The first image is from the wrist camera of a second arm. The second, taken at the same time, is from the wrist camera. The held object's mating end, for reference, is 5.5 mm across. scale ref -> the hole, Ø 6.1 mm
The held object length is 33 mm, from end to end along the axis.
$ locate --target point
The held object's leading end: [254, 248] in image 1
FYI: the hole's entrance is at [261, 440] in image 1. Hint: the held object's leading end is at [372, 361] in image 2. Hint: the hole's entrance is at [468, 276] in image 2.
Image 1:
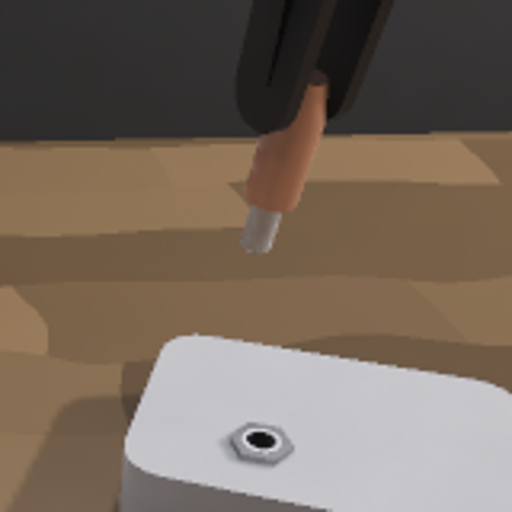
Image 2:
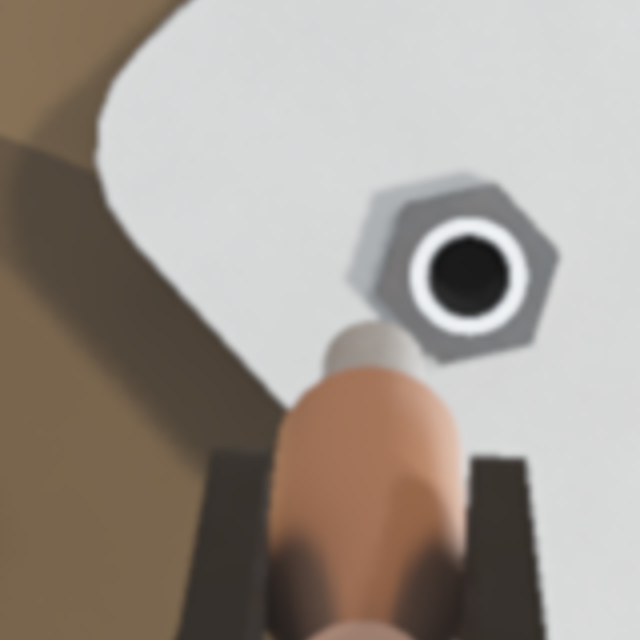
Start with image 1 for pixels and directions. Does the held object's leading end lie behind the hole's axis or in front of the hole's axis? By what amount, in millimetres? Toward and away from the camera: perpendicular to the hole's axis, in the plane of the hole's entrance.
in front, 2 mm
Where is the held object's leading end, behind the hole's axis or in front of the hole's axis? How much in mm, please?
in front, 2 mm
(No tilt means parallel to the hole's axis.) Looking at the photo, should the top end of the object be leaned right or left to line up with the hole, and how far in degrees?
Left, 8°
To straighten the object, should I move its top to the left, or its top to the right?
Top to the left
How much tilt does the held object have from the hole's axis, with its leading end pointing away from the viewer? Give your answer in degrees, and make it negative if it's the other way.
+9
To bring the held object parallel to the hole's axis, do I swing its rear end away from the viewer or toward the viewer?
away
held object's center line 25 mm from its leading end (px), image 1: [293, 124]
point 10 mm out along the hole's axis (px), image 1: [268, 400]
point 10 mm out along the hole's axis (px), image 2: [472, 304]
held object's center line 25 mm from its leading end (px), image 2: [364, 588]
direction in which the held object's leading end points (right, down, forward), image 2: [-0.01, -0.21, 0.98]
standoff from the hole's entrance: 43 mm
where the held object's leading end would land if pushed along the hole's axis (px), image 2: [379, 226]
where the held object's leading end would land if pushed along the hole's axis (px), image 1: [226, 440]
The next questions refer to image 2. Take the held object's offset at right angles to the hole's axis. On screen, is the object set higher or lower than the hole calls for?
higher
